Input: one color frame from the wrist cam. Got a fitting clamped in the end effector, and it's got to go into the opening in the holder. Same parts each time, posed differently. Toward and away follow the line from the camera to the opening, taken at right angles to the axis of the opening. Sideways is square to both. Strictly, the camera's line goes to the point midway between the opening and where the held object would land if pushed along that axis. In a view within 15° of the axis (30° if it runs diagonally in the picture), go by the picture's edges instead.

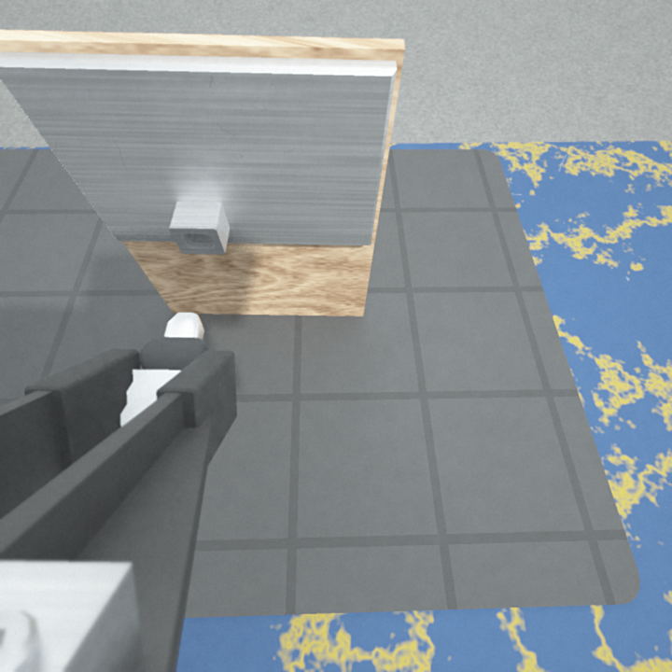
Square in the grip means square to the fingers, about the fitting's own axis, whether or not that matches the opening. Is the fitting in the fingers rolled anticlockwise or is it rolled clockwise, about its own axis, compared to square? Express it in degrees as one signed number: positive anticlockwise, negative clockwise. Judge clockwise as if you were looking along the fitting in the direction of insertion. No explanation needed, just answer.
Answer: 0.0

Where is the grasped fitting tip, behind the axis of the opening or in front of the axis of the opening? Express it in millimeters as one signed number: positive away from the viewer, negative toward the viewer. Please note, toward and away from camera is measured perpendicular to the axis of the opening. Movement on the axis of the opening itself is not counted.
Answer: -1.1

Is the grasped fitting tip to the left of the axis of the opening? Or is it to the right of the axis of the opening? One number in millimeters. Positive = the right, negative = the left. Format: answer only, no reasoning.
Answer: 2.0

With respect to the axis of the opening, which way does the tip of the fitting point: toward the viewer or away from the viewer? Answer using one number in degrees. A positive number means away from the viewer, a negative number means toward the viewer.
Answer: -0.4

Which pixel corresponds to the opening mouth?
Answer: [198, 241]

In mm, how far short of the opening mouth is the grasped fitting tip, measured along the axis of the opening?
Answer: 27.8 mm

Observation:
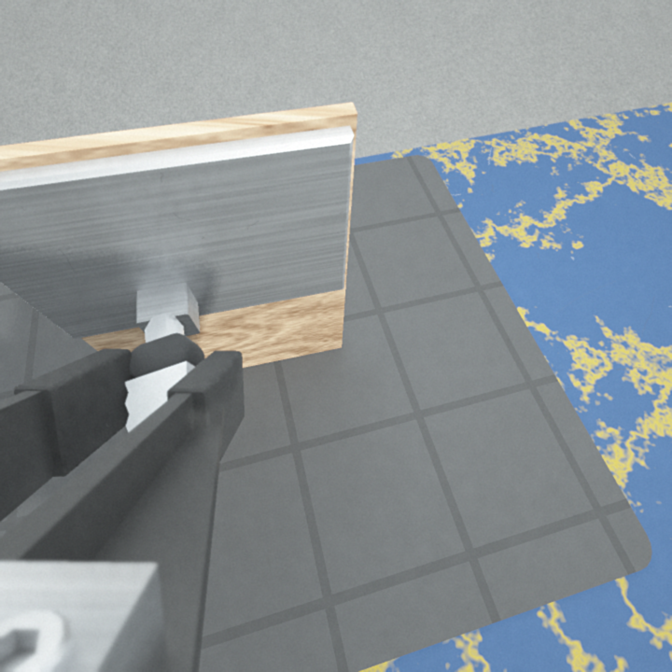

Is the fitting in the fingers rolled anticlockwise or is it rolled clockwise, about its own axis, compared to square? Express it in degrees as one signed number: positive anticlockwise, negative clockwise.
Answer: 11.3

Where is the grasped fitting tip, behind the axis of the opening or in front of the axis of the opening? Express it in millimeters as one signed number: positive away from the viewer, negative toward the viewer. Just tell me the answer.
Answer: -6.1

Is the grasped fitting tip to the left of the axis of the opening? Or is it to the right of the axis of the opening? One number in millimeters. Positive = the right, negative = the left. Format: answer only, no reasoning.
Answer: -1.6

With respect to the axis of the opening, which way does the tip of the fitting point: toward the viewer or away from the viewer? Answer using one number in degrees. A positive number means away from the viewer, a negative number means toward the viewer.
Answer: -0.1

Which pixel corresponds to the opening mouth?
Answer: [169, 328]

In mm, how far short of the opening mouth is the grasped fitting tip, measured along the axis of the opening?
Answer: 0.3 mm

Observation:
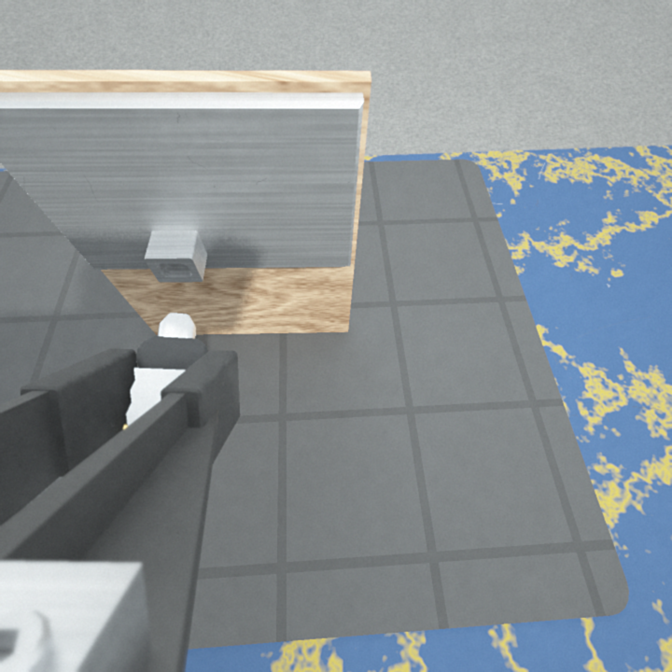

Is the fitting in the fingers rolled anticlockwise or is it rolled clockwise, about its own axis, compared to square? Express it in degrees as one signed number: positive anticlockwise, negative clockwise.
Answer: -17.8

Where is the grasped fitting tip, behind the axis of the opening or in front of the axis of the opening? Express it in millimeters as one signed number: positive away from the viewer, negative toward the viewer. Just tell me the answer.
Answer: -5.3

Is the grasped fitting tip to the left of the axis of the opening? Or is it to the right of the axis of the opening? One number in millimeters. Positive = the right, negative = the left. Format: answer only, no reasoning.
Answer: 3.8

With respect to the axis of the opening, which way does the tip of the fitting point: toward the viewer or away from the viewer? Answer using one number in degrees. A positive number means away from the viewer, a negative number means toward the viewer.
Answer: 1.9

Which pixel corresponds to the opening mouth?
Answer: [174, 270]

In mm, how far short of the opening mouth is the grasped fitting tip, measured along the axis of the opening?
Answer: 19.2 mm

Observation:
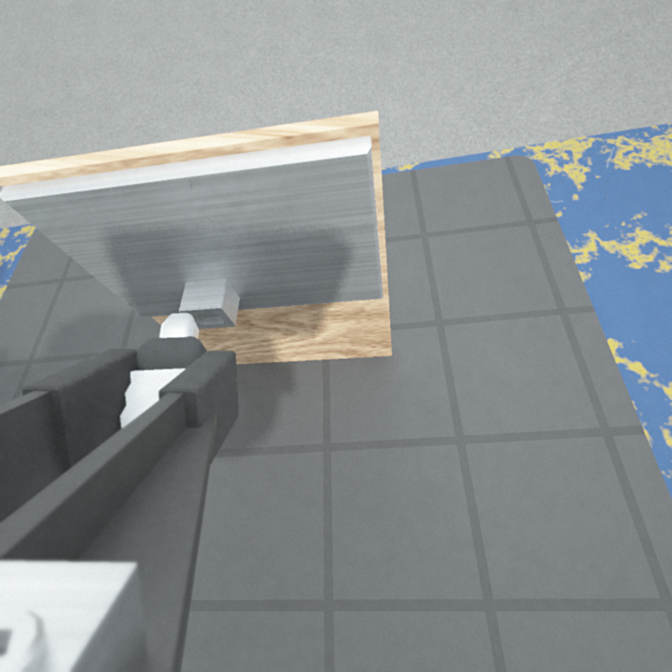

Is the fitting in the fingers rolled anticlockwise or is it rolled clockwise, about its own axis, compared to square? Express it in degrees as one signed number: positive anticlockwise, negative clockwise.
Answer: 0.0

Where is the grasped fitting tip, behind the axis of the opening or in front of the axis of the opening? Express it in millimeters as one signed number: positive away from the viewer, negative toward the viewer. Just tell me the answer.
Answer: -11.8

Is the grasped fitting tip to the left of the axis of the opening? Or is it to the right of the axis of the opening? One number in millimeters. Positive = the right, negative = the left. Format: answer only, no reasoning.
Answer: -7.3

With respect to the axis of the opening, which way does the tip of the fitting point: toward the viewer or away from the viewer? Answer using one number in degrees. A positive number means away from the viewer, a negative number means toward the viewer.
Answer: 2.1

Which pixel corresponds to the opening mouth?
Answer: [208, 319]

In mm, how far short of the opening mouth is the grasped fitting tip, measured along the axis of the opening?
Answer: 7.5 mm

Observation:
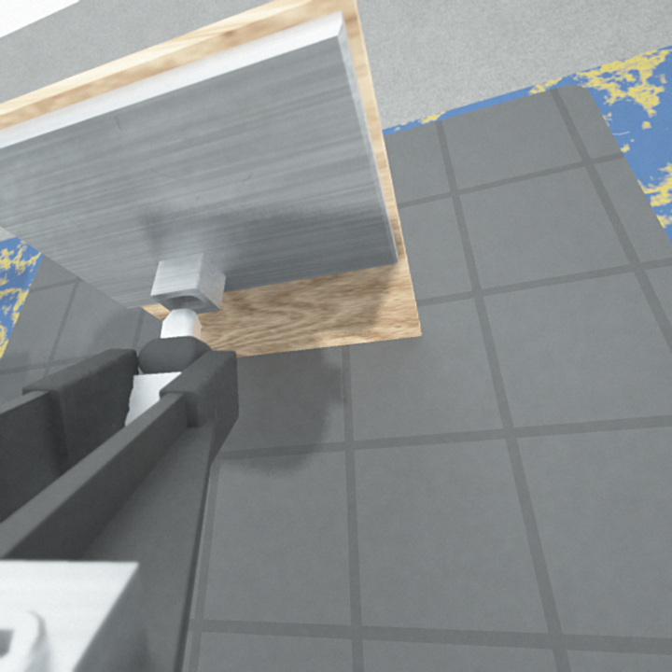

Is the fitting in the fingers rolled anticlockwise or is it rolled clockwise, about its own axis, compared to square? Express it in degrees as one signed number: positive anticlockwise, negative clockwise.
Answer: 15.2

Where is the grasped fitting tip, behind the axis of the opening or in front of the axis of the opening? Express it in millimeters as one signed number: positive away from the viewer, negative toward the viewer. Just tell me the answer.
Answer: 2.1

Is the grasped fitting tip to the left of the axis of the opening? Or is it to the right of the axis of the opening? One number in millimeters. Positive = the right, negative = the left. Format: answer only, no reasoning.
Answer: -0.2

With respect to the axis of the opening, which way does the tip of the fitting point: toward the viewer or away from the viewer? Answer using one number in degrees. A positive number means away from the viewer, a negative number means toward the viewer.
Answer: -6.5

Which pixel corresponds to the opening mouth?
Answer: [186, 303]

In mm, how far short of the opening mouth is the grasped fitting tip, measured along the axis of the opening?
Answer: 1.7 mm

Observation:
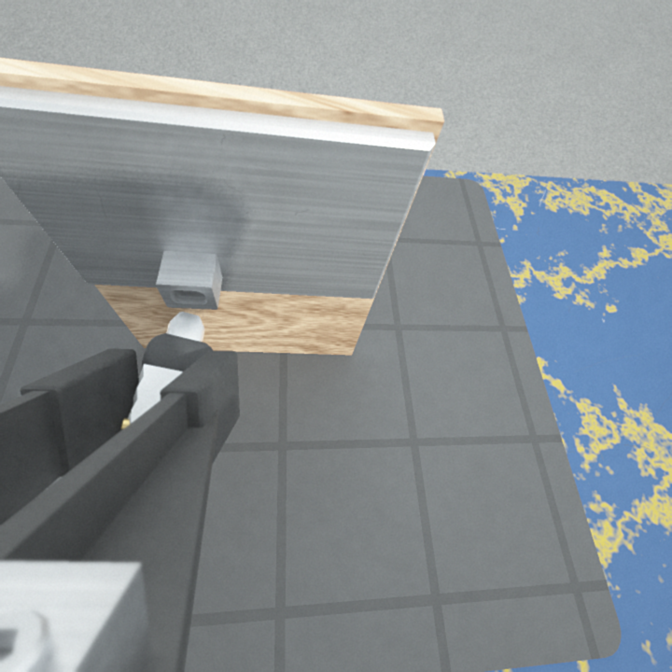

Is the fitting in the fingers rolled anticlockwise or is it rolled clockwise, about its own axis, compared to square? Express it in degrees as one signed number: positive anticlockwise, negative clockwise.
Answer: -30.2

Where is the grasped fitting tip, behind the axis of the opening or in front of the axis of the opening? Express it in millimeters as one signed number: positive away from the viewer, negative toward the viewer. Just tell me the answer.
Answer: 3.6

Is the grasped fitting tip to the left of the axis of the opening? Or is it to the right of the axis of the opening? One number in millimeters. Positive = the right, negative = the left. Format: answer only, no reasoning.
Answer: 1.1

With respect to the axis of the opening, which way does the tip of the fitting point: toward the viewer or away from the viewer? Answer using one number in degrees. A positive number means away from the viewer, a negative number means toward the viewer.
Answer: 0.4

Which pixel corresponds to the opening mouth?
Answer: [188, 297]

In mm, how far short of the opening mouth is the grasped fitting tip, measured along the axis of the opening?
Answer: 4.1 mm

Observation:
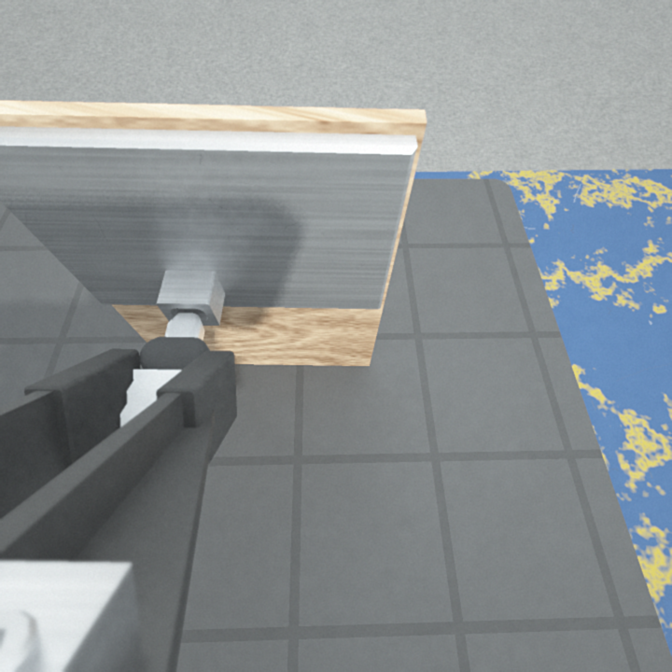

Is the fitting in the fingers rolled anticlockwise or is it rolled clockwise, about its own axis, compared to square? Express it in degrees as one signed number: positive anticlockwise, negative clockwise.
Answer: 0.0

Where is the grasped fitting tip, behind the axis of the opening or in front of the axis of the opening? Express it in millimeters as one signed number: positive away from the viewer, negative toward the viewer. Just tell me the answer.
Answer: 0.0

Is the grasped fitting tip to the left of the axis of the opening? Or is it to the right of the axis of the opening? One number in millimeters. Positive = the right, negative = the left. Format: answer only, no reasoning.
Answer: 0.0

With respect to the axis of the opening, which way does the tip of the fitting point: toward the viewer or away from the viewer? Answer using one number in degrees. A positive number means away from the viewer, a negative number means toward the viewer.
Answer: 0.0

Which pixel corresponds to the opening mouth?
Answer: [189, 315]

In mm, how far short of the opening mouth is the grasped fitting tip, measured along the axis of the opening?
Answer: 0.7 mm

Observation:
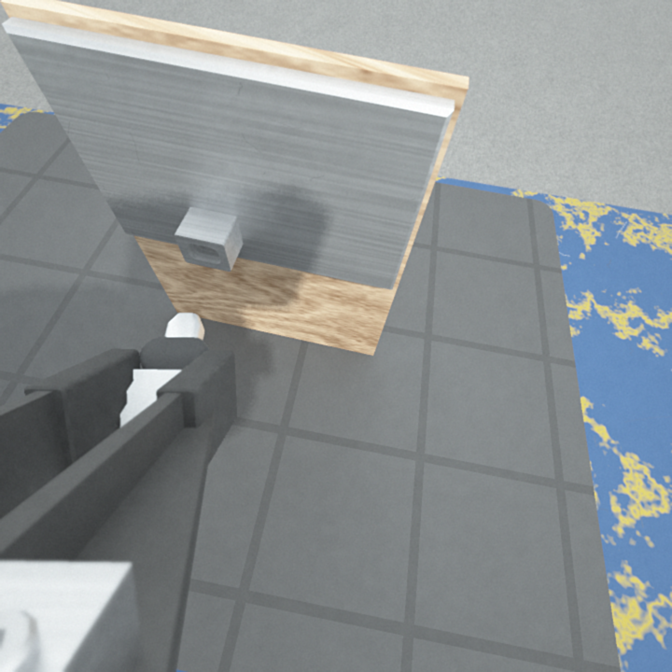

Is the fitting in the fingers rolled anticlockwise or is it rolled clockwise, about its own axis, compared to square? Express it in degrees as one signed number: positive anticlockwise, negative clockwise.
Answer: 0.0

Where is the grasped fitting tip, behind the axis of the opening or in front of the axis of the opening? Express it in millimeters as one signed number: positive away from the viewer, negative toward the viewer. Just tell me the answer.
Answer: 6.3

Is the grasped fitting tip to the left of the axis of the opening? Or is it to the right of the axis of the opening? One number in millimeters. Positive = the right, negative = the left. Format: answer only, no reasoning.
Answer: 3.9

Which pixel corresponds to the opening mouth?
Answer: [203, 254]

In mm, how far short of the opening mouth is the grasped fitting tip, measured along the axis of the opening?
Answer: 17.3 mm
